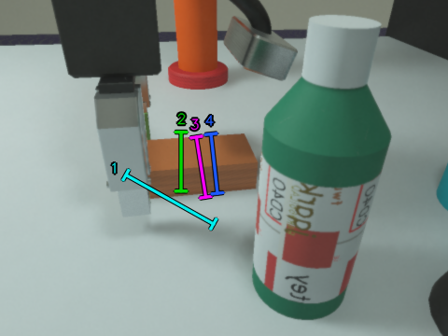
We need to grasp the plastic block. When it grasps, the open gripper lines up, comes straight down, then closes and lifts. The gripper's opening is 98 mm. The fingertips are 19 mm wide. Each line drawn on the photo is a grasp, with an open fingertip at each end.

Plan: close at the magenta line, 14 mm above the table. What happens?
It's held firmly, and lifts cleanly.
